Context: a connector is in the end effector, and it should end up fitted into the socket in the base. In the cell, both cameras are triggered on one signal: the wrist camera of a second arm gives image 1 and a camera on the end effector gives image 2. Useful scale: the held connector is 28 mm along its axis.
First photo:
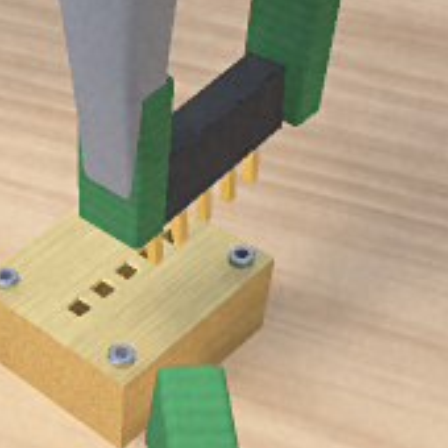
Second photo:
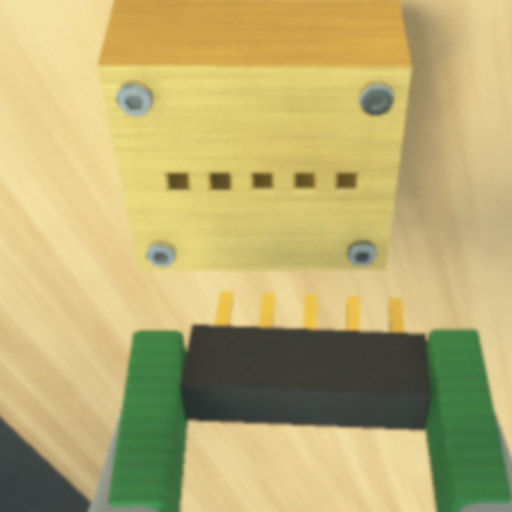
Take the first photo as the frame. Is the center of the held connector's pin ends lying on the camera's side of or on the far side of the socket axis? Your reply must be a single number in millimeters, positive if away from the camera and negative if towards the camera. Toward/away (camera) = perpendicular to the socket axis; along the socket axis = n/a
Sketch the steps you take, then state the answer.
The first photo: leading end at (204, 218), socket at (126, 269)
The second photo: leading end at (310, 299), socket at (262, 182)
Let g be the gap along the axis, d the offset away from the first photo's camera, and s the offset to the right in the first photo
s ≈ 16.2 mm
In the first photo it looks 11.4 mm out along the axis: 0.72 g + 0.69 d - 0.03 s = 11.4
In the second photo it looks 21.1 mm out along the axis: 0.61 g - 0.51 d + 0.61 s = 21.1
Solving: g = 17.5 mm, d = -1.0 mm
=> -1.0
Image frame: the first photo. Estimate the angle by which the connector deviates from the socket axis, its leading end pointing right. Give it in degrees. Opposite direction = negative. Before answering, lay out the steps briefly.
Leading end at (204, 218)
20 mm back along its center line: (202, 141)
If it were straight, that would be at (212, 141)
The difference has a component of 9.7 px left
At about 5.03 px/mm, that's 9.7 / 5.03 = 1.9 mm
Its back end leans asin(1.9 / 20) = 5° that way, so its leading end points right
=> +5
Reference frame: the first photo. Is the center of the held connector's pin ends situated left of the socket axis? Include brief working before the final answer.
Leading end at (204, 218), socket at (126, 269)
Gap along the axis ≈ 17.5 mm
Pushed straight in, it lands at (197, 277)
Its miss has a component of 71.1 px right
Scale that way ≈ 4.38 px/mm
Offset = 71.1 / 4.38 = 16.2 mm
=> No
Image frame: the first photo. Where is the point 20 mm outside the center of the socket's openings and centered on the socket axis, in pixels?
(129, 202)
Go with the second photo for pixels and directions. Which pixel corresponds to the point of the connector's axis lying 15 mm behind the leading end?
(307, 355)
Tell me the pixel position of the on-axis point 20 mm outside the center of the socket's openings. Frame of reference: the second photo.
(261, 255)
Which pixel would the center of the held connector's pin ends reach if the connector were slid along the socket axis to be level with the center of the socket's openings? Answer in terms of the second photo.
(308, 237)
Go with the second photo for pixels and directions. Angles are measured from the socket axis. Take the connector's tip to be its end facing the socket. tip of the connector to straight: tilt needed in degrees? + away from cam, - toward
-4°
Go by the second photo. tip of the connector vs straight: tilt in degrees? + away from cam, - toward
+4°
